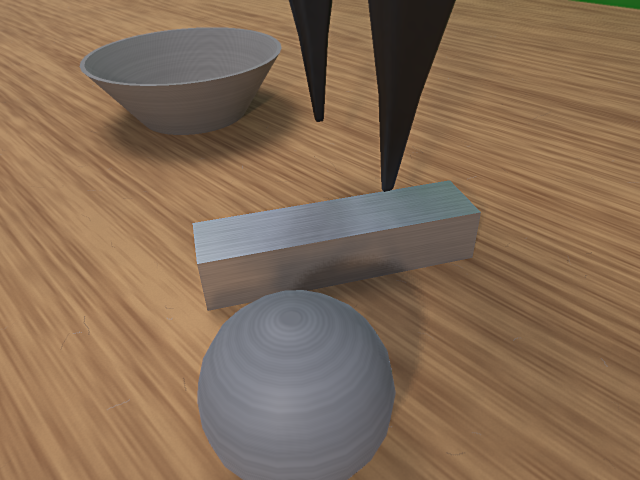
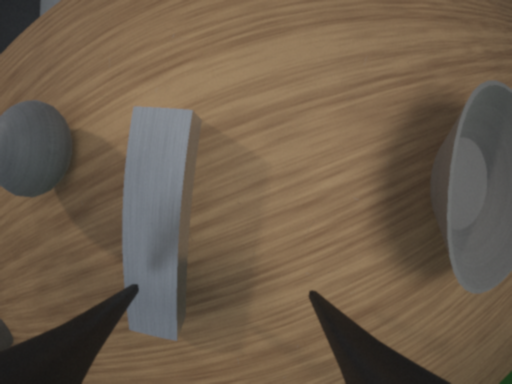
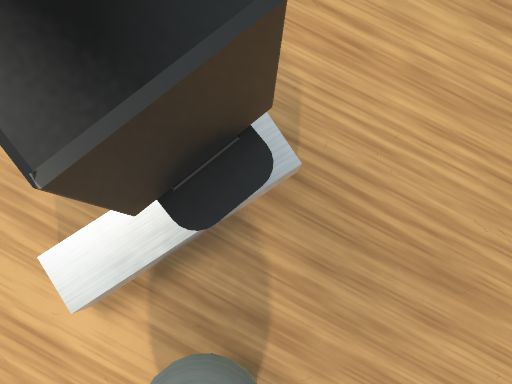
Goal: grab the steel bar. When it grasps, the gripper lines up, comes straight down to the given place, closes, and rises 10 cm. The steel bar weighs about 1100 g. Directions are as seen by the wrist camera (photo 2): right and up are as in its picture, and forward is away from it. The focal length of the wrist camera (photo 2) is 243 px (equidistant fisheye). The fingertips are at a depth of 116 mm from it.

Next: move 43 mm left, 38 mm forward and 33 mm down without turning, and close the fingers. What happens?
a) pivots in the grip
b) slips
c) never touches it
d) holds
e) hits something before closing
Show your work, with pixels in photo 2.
Open fingertips: [117, 302] and [234, 314]
Their height above the table: 6 mm
Way in: clear.
The fingers overlap it by 23 mm from their tips.
Width at the pads: 34 mm
Once gripped, the pads press on it head-on.
Weight: about 1100 g
Center of mass: [157, 231], 64 mm horizontally from the middle of where it's gripped
That's more twist than the pads can resist.
Answer: a
